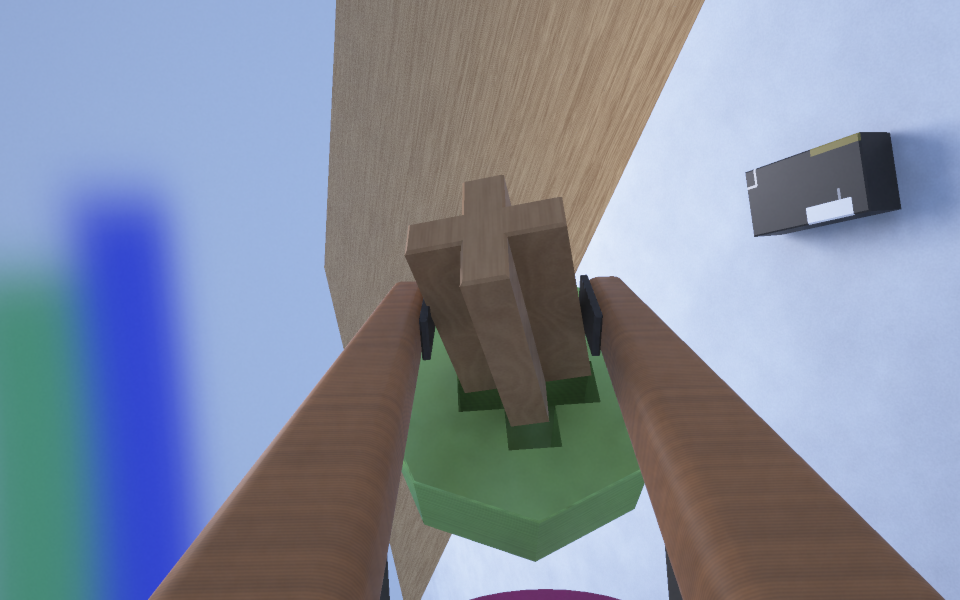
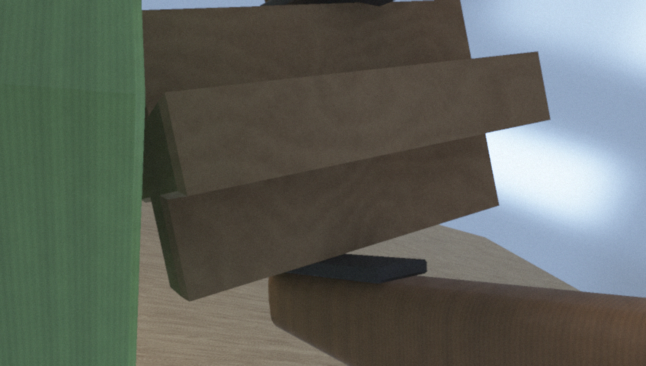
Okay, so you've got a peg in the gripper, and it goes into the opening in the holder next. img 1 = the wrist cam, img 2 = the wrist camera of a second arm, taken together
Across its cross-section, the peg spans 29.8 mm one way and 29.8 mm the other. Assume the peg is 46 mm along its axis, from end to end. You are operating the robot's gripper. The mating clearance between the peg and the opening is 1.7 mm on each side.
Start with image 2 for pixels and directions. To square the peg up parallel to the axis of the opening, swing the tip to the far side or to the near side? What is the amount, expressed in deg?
far side, 2 degrees
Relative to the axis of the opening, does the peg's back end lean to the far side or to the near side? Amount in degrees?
far side, 2 degrees
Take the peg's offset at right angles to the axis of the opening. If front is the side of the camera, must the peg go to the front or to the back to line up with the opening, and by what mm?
To the front, 2 mm.
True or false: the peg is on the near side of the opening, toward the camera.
False
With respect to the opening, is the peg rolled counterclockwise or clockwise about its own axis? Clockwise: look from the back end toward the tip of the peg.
clockwise
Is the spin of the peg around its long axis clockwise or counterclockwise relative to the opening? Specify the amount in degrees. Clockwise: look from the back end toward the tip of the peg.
clockwise, 3 degrees
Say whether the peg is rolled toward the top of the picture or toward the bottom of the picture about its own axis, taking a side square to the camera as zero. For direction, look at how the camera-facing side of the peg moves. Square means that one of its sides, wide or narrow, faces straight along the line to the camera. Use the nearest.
up
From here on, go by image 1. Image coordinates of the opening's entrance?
[526, 385]
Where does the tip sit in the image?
[526, 371]
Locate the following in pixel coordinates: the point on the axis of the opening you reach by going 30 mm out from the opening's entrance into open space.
[531, 301]
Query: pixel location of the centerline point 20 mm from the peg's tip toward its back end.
[510, 316]
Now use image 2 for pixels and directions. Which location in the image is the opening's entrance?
[116, 160]
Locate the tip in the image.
[147, 162]
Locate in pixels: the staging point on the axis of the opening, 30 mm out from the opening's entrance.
[371, 165]
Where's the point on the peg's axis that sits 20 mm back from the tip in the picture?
[310, 134]
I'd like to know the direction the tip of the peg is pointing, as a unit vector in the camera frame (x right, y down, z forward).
[-0.87, 0.20, -0.45]
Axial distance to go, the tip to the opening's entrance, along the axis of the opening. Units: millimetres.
3 mm
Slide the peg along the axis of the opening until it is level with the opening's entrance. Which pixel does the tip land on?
[115, 162]
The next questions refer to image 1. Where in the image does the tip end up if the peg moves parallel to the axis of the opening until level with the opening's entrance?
[526, 378]
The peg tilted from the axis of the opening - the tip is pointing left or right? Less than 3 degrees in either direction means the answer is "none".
right
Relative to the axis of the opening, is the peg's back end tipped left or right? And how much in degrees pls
left, 12 degrees
